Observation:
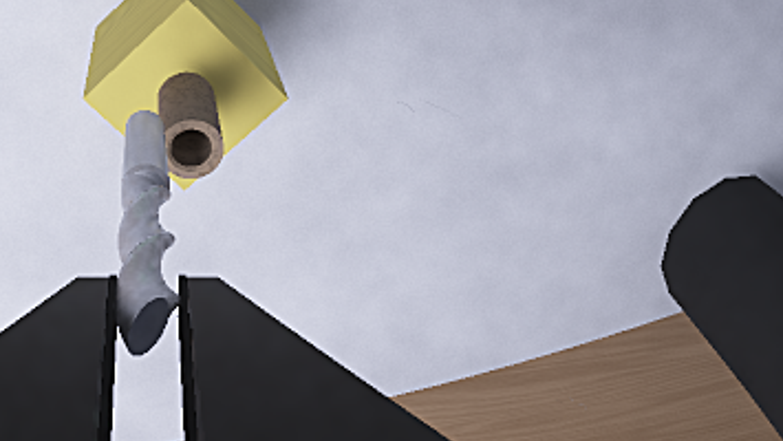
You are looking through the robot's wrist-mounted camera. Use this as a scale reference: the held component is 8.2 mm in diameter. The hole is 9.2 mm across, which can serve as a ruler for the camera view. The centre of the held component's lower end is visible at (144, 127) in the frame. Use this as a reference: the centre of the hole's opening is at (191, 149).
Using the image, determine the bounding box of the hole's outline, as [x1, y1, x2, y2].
[170, 131, 212, 168]

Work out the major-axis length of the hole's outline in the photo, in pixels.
42 px

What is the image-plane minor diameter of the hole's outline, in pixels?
37 px

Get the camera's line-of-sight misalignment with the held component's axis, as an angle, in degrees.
14 degrees

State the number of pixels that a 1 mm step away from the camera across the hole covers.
4.1

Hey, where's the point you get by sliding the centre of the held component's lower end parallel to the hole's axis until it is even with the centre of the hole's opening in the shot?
(144, 119)

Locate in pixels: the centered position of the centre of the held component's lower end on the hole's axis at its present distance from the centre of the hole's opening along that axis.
(192, 158)

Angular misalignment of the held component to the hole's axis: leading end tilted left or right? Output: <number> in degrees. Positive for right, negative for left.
-1

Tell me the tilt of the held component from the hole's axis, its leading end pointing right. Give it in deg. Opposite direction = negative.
-1

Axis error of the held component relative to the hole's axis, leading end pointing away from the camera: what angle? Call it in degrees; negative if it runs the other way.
10

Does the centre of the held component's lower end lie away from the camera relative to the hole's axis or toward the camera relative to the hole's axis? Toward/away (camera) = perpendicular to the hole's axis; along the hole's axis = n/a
Toward
